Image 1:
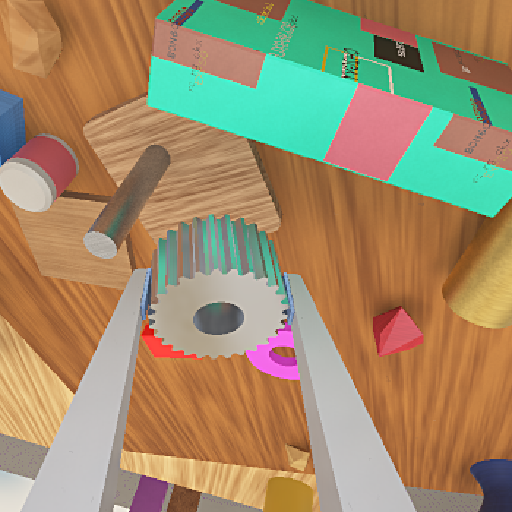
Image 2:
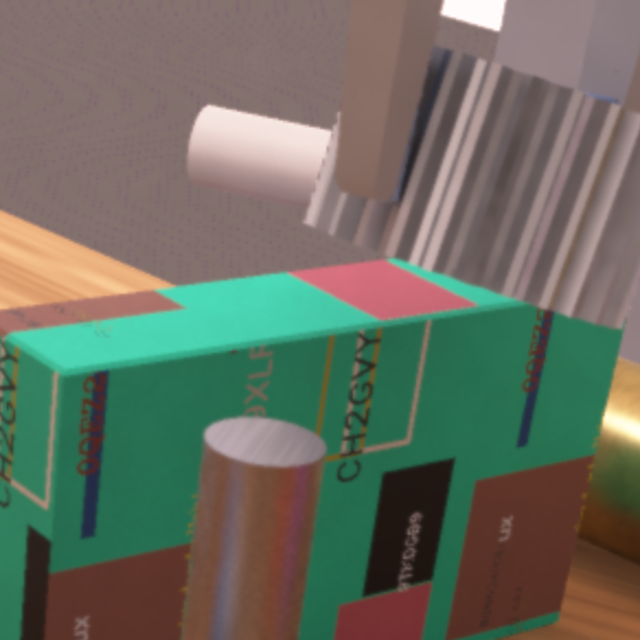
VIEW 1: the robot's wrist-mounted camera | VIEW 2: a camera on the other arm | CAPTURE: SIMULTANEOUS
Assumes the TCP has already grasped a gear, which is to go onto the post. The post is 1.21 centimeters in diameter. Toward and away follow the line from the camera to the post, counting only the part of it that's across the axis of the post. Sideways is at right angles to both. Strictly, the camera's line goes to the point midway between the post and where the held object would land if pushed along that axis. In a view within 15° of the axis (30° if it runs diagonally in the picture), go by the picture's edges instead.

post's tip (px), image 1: (100, 245)
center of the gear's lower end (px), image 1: (213, 264)
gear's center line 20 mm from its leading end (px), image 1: (218, 315)
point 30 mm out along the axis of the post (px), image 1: (58, 309)
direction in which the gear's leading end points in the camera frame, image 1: [-0.05, -0.73, 0.68]
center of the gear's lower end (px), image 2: (461, 274)
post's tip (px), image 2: (265, 441)
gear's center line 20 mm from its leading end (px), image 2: (524, 95)
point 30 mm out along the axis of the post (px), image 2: (305, 132)
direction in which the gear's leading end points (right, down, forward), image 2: [-0.30, 0.90, 0.31]
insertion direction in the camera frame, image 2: [-0.11, 0.84, 0.53]
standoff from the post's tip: 8 mm
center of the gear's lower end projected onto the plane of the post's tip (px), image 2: (450, 338)
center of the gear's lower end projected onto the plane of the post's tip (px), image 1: (219, 248)
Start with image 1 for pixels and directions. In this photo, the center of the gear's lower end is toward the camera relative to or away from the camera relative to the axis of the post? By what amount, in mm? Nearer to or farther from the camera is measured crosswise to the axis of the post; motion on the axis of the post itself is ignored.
toward, 24 mm
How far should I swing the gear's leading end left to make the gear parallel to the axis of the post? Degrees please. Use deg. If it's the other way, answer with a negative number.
-16
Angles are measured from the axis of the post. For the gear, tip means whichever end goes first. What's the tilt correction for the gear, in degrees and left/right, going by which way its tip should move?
16° right
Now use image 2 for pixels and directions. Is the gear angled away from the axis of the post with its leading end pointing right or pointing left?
left
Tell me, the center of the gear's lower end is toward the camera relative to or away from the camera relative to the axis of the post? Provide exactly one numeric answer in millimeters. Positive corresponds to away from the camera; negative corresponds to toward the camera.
39
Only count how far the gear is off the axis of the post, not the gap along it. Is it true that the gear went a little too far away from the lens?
Yes
